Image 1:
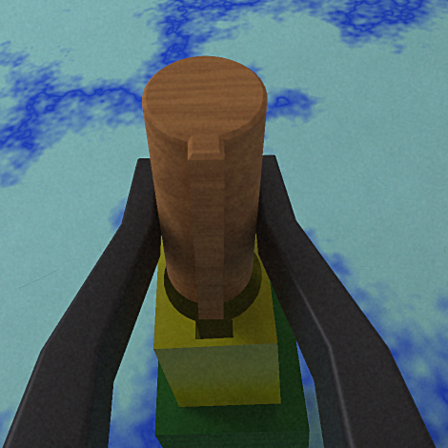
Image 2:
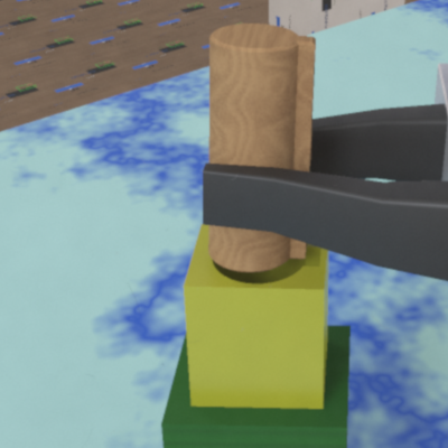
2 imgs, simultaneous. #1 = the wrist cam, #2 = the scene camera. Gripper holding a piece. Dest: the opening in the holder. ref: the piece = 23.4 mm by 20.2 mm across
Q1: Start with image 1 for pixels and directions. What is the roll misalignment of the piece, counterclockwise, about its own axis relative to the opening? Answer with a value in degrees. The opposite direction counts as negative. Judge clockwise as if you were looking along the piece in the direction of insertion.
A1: 0.0
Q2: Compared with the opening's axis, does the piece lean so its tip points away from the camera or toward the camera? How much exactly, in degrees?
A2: 2.7° away
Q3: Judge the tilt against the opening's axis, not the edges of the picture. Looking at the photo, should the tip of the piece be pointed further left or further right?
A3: It should be pointed further right.
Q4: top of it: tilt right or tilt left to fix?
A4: left
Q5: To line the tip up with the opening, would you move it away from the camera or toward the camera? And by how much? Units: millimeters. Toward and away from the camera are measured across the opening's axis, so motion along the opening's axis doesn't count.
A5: 2 mm toward
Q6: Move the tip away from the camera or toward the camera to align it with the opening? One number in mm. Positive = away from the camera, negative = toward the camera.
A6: -2
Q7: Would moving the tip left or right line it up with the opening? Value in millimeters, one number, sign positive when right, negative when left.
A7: 0
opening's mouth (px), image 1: (212, 274)
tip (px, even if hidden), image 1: (209, 263)
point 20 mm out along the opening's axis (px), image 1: (201, 225)
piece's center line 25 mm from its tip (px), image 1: (207, 202)
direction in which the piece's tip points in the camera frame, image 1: [0.05, 0.72, 0.70]
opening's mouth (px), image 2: (260, 255)
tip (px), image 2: (250, 252)
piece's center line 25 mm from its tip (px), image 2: (252, 158)
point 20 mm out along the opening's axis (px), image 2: (258, 184)
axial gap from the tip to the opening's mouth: 1 mm
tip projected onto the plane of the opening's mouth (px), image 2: (250, 256)
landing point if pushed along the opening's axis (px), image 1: (209, 266)
